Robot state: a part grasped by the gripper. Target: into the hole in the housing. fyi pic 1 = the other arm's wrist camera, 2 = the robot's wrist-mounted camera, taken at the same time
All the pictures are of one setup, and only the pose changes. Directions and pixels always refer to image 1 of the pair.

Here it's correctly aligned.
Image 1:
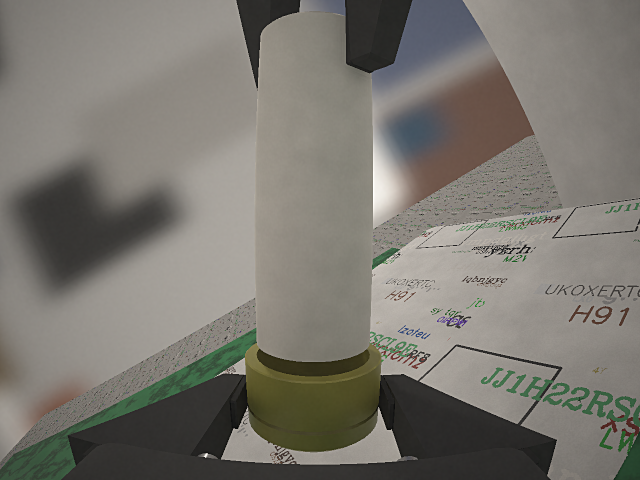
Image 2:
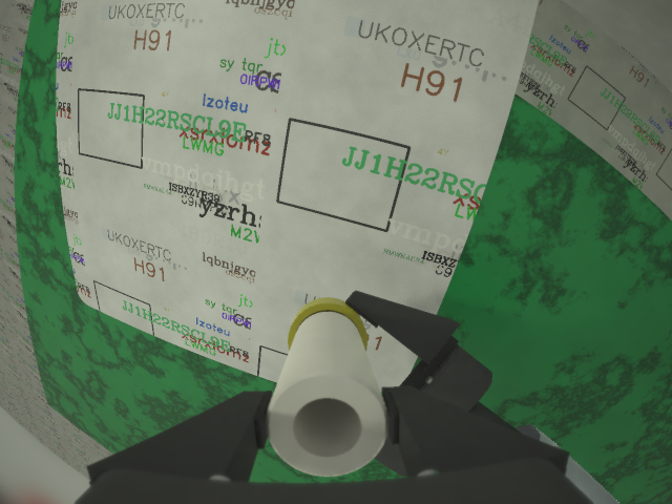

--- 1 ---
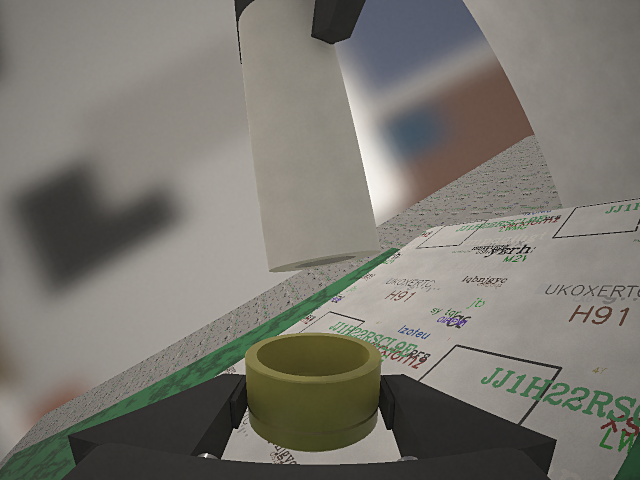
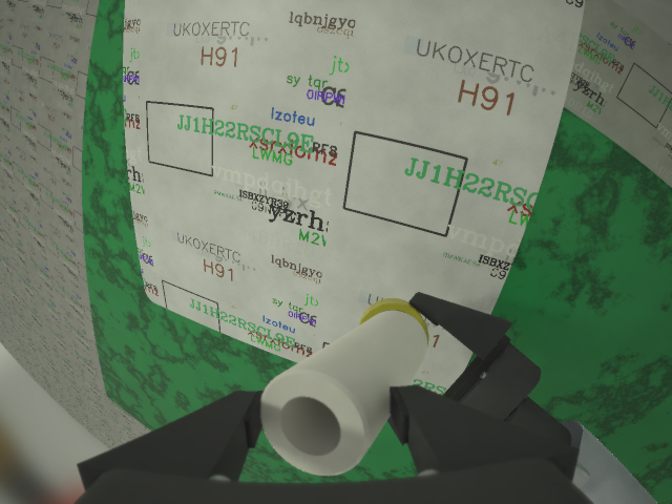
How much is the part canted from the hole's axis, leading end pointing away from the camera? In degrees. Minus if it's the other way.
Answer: -12

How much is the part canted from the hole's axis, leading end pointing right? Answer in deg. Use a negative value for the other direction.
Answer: 10

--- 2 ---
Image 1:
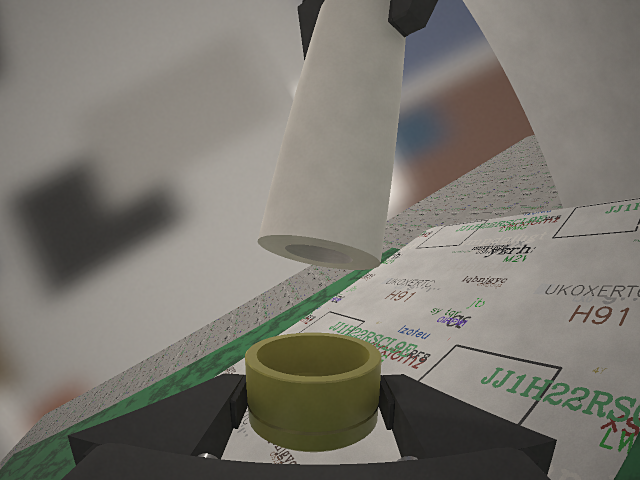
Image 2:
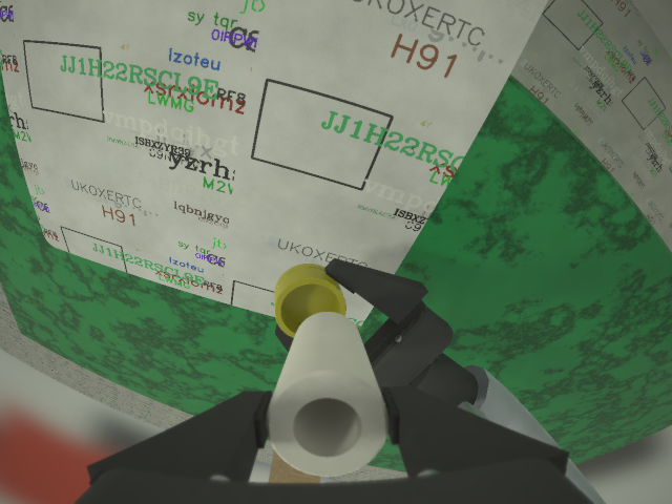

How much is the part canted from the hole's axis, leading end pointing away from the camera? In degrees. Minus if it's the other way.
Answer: -18

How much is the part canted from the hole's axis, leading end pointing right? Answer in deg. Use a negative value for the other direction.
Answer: -10

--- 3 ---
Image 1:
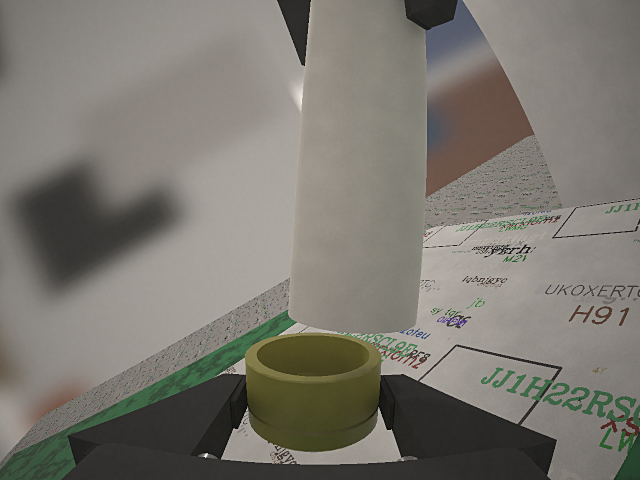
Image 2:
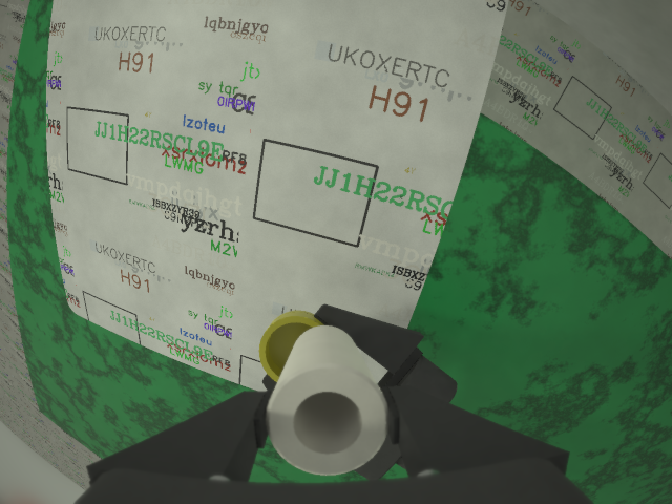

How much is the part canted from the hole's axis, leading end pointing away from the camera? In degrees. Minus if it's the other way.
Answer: -3

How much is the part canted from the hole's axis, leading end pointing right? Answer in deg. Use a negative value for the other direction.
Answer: -3

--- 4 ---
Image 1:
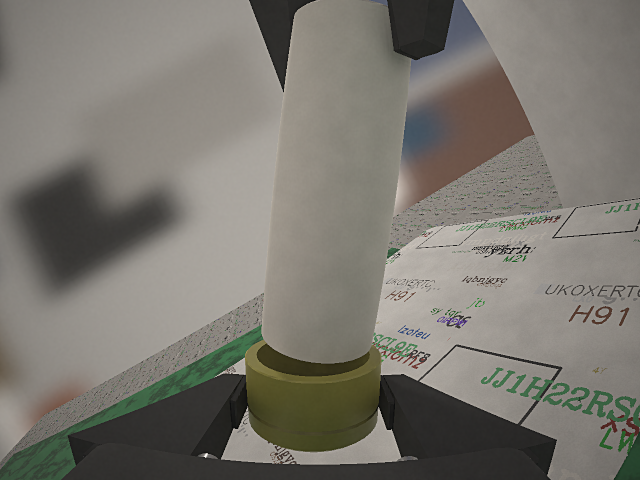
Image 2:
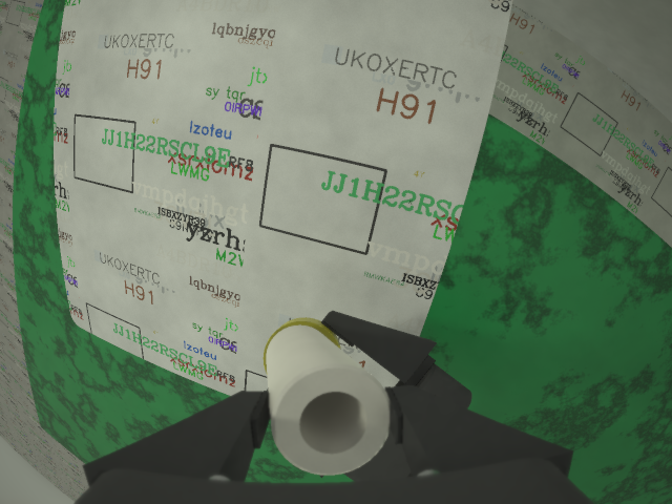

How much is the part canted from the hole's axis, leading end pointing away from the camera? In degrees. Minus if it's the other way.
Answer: 8

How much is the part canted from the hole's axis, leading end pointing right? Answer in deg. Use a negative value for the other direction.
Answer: -6

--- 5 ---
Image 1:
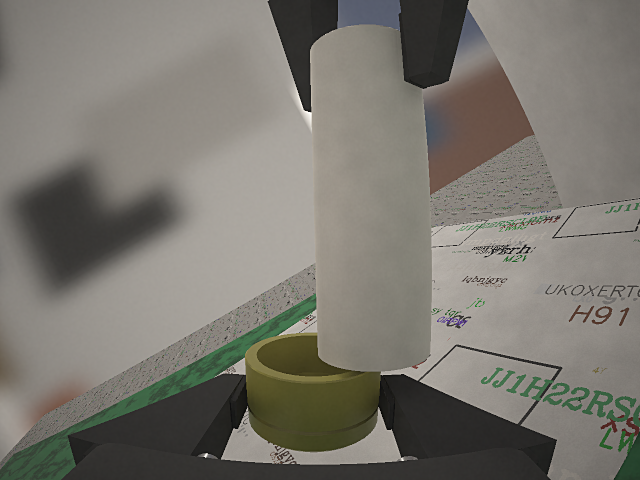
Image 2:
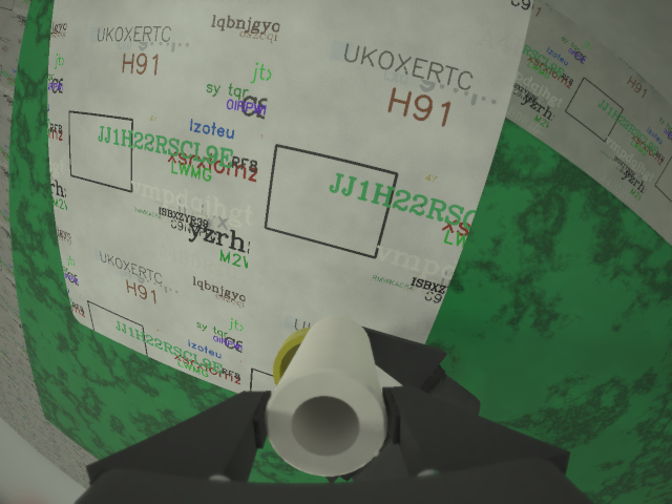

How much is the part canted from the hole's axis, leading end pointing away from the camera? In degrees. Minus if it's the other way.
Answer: -2

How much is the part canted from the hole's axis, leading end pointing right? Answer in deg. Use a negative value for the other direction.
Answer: 2
